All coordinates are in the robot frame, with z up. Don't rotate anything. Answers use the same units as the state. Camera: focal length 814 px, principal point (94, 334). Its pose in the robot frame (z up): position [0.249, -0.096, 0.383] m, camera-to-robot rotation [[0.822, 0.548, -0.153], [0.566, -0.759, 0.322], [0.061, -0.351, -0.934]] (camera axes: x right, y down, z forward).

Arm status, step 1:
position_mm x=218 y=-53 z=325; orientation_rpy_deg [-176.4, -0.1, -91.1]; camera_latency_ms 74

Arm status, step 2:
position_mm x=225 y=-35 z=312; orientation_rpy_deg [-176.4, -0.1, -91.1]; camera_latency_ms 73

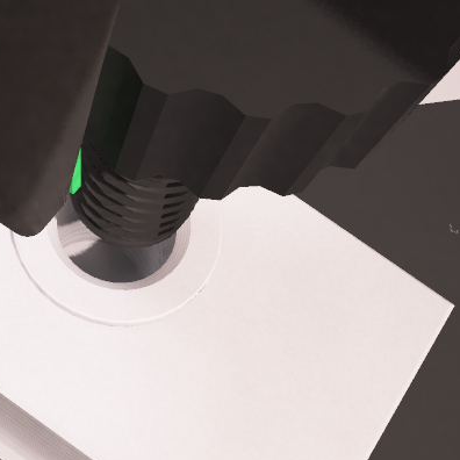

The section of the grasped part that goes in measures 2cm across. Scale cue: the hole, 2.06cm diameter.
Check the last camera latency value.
73 ms

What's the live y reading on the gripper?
-35

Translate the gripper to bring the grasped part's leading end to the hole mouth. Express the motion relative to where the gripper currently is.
x=-1 y=0 z=-10

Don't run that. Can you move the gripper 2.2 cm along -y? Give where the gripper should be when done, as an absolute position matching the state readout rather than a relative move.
x=225 y=-57 z=312
